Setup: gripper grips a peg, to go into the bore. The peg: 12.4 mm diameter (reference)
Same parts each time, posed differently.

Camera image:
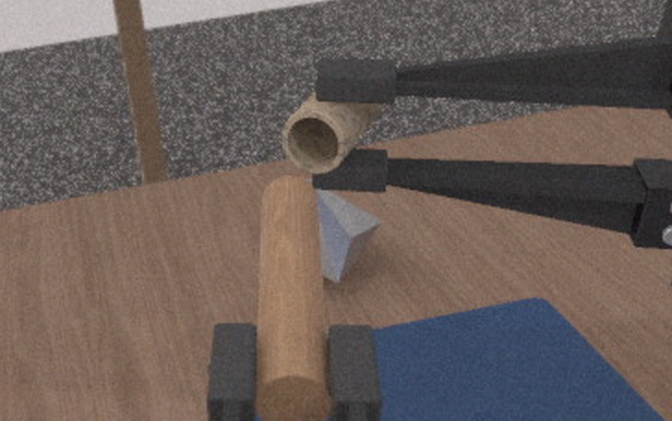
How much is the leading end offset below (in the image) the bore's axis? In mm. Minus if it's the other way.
0.9
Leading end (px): (289, 200)
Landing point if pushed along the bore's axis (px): (330, 149)
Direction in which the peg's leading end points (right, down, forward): [0.04, -0.59, 0.80]

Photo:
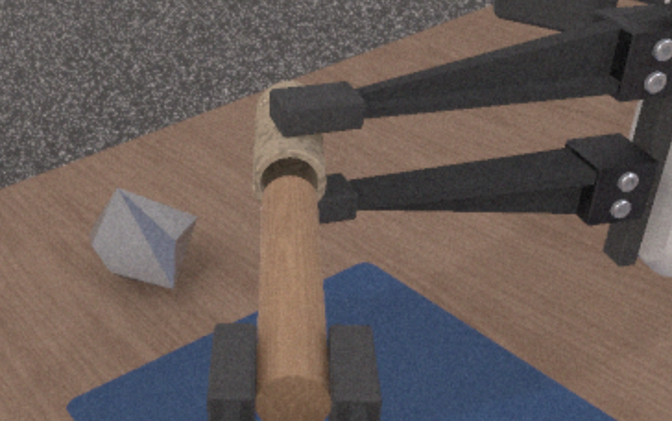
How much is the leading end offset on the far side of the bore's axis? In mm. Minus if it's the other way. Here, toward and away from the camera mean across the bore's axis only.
0.4
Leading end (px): (289, 200)
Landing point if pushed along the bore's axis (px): (289, 185)
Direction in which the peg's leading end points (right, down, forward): [0.04, -0.59, 0.80]

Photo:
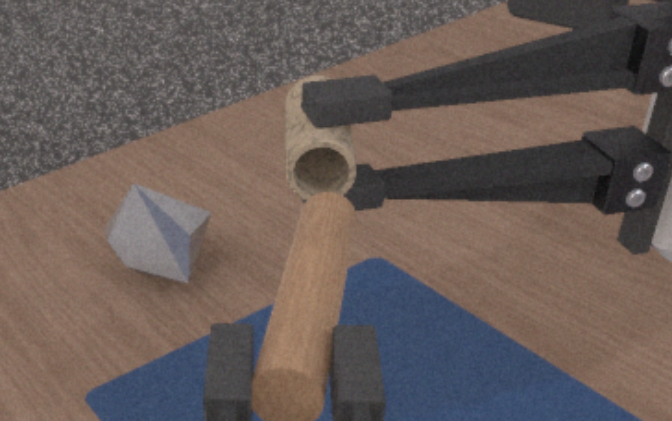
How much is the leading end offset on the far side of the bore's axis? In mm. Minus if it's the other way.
1.6
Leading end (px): (328, 217)
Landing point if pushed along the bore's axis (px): (325, 178)
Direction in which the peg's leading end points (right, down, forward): [0.19, -0.53, 0.83]

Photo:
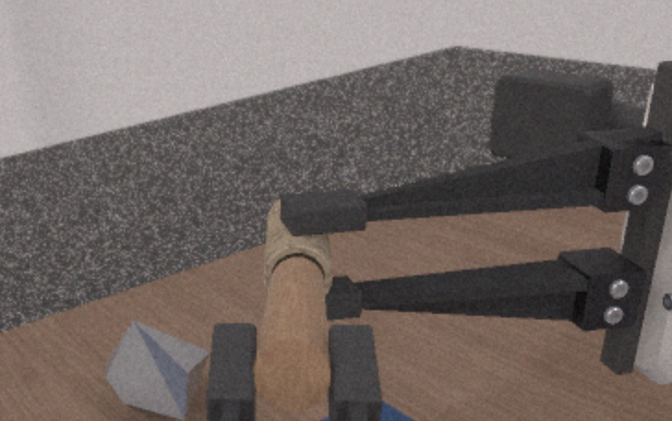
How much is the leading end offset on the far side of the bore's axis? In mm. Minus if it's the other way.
-3.5
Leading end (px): (297, 283)
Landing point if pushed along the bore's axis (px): (297, 265)
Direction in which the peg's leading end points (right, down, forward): [0.08, -0.25, 0.96]

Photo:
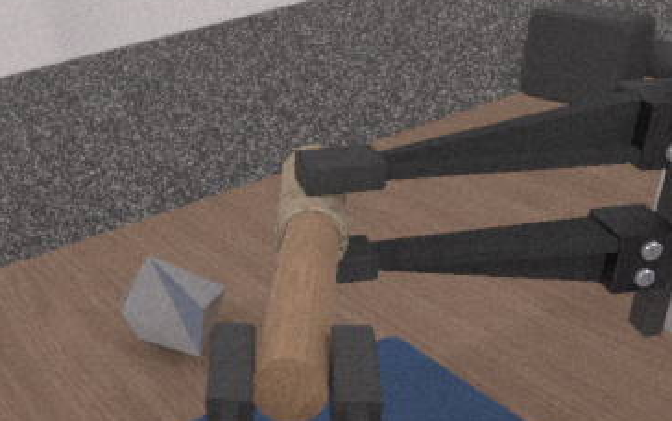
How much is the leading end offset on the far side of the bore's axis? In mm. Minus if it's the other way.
-2.3
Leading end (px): (311, 239)
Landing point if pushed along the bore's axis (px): (311, 232)
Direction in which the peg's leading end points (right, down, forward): [0.13, -0.44, 0.89]

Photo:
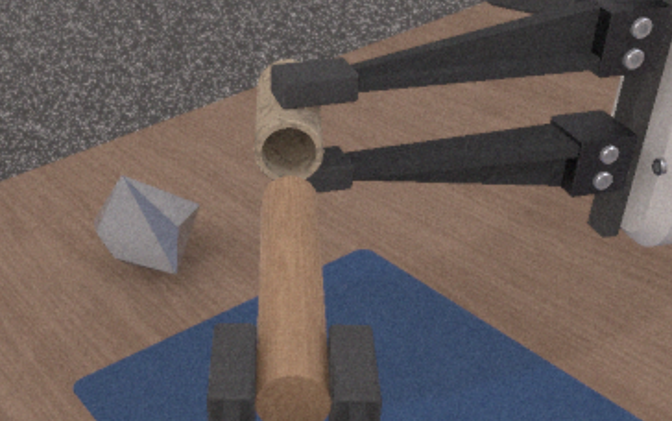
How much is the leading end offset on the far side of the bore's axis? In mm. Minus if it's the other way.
0.0
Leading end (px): (289, 200)
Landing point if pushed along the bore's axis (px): (288, 153)
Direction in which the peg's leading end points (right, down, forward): [0.04, -0.59, 0.80]

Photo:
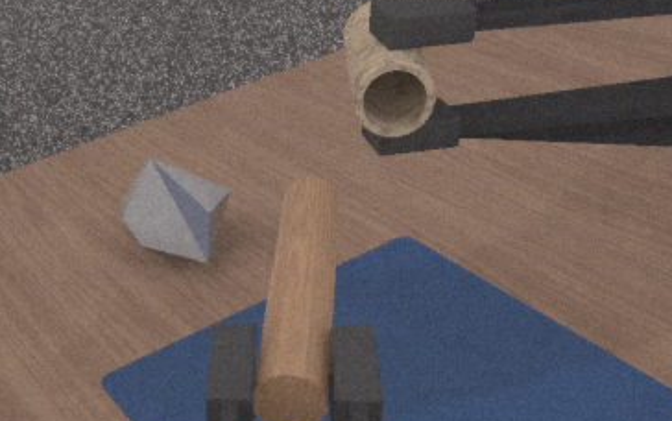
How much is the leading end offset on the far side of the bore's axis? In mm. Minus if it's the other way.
19.2
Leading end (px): (311, 201)
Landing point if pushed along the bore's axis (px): (311, 196)
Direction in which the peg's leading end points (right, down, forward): [0.12, -0.59, 0.80]

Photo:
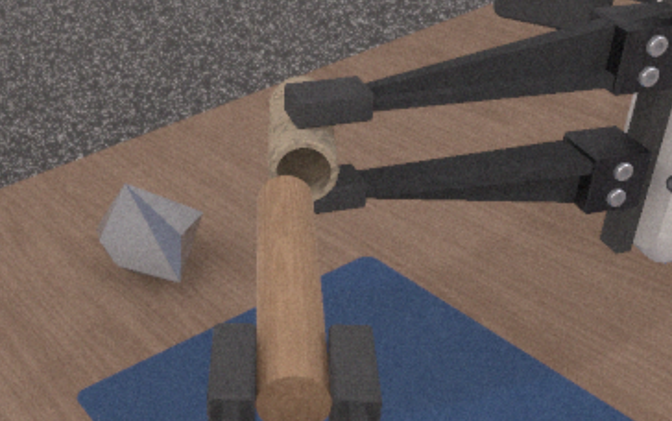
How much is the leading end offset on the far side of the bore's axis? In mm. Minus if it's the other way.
-3.6
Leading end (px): (285, 200)
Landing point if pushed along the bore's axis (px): (284, 160)
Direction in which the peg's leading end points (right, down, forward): [0.02, -0.60, 0.80]
